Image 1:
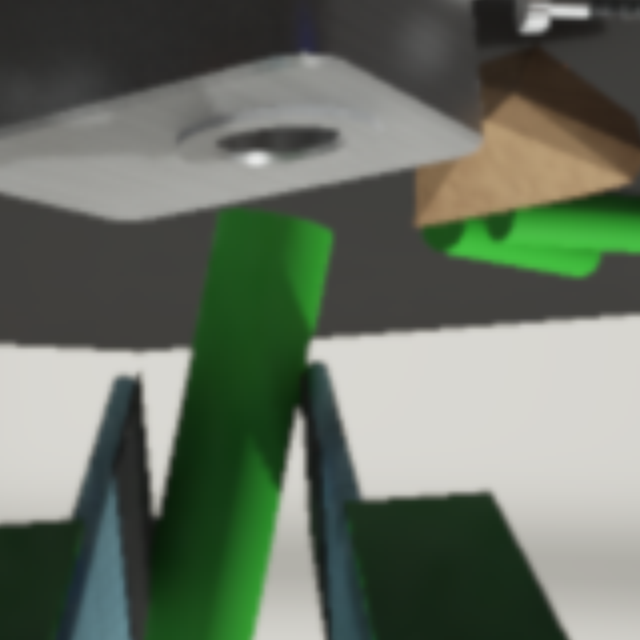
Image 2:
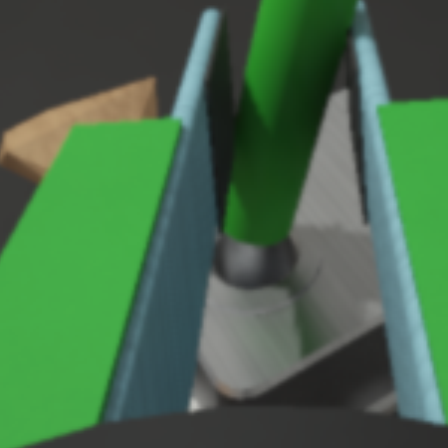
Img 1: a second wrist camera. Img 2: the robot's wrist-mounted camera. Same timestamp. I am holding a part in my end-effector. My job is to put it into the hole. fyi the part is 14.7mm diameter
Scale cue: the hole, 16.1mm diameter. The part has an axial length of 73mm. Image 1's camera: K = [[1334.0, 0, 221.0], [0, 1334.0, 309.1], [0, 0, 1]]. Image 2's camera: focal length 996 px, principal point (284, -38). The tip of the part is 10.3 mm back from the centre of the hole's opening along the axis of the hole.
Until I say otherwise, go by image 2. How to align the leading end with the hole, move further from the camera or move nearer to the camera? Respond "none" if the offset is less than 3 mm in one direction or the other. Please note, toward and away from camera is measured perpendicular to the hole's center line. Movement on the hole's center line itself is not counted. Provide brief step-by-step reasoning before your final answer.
Image 2: leading end at (254, 214), hole at (253, 250)
Image 1: leading end at (275, 224), hole at (278, 145)
Let g be the gap along the axis, d the offset away from image 2's camera, and s the offset to the right in image 2
s ≈ 1.2 mm
In image 2 it looks 6.4 mm out along the axis: 0.64 g + 0.77 d = 6.4
In image 1 it looks 9.9 mm out along the axis: 0.97 g + 0.25 d + 0.02 s = 9.9
Solving: g = 10.2 mm, d = -0.2 mm
Final answer: none
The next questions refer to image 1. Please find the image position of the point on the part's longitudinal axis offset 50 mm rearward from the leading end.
(197, 618)
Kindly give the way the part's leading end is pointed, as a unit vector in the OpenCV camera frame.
[0.20, -0.97, 0.12]
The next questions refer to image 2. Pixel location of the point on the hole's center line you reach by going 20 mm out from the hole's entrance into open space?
(243, 177)
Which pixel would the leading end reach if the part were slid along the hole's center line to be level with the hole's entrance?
(259, 250)
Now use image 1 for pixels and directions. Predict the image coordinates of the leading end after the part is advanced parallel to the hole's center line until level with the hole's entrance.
(269, 145)
